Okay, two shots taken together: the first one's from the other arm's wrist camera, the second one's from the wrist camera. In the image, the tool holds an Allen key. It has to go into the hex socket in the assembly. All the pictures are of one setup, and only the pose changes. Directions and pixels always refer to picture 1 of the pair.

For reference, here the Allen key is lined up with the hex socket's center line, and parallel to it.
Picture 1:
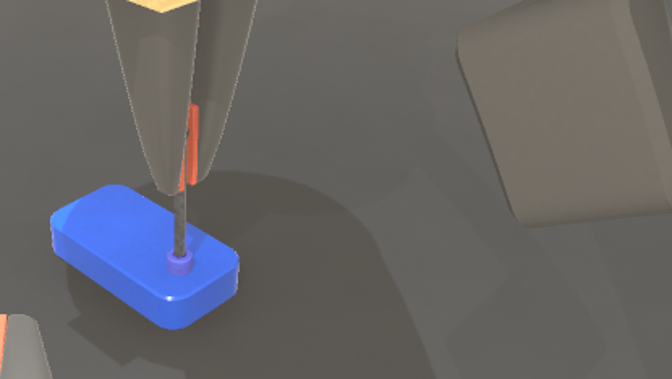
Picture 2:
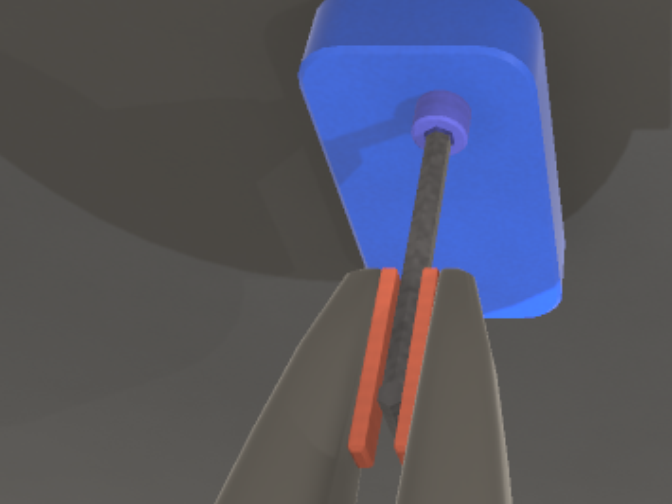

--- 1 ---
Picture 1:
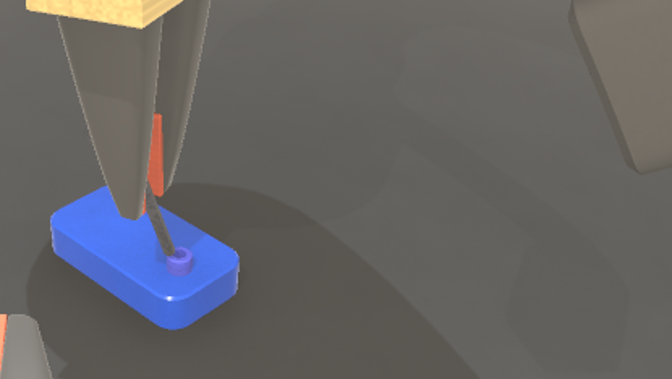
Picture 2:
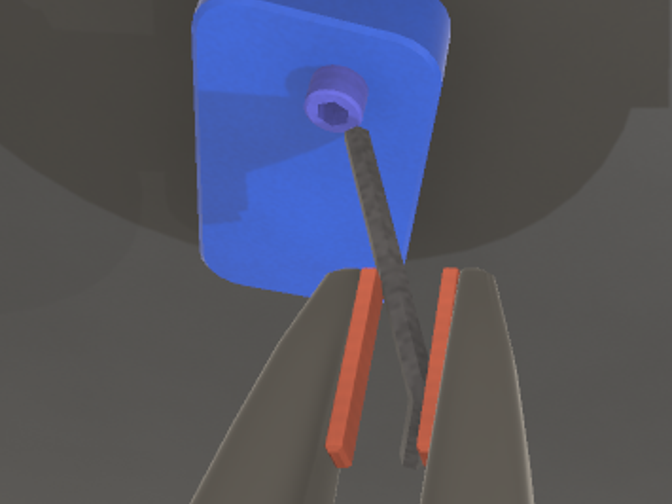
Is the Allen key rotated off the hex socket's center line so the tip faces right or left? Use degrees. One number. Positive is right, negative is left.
14

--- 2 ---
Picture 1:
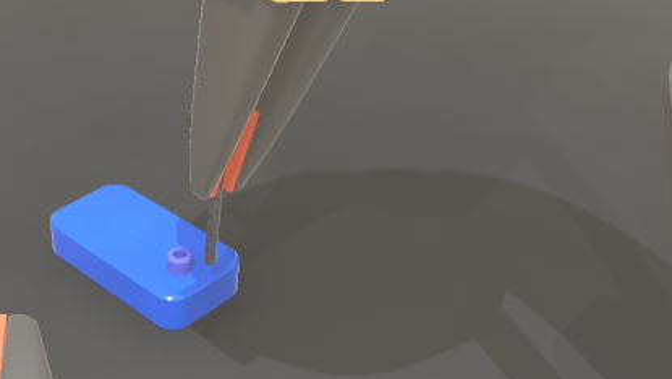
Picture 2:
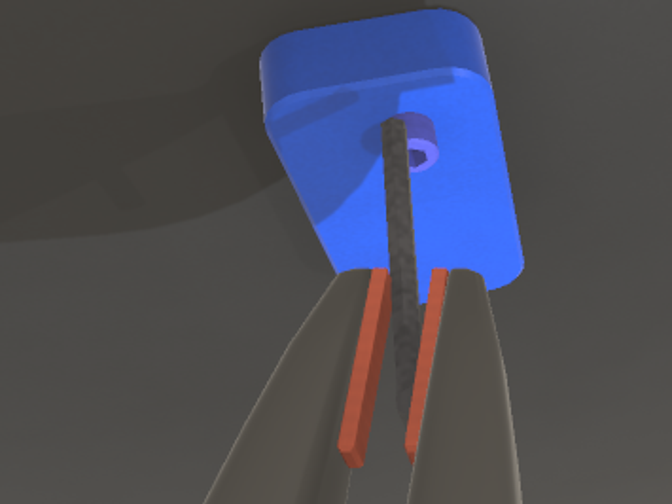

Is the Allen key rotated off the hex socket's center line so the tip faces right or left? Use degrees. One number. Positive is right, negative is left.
-3

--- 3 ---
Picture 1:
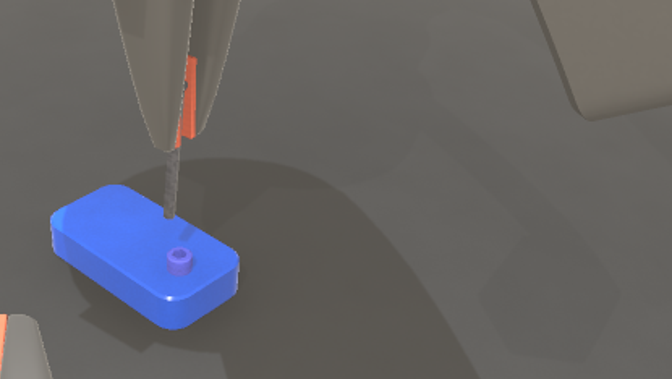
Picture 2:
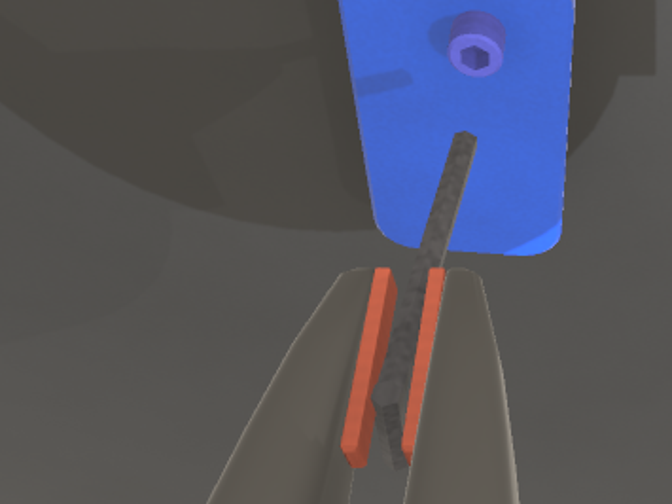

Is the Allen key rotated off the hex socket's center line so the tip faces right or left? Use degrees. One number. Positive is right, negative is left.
-4
